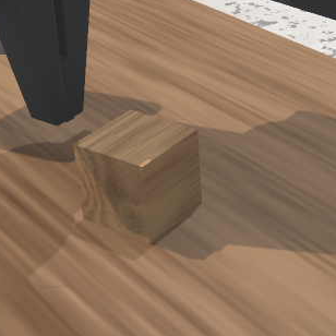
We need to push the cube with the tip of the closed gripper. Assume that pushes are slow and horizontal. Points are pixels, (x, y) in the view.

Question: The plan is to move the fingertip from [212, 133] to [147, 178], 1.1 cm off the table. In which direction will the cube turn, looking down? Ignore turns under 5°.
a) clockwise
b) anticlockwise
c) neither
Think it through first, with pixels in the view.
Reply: In the view, it goes mostly left.
The center of mass is at [139, 174]. Projected to the push's height, it's at [140, 183].
The push's line passes through the center of mass.
Pushing left, through the center of mass, slides it with almost no turn.
Answer: c
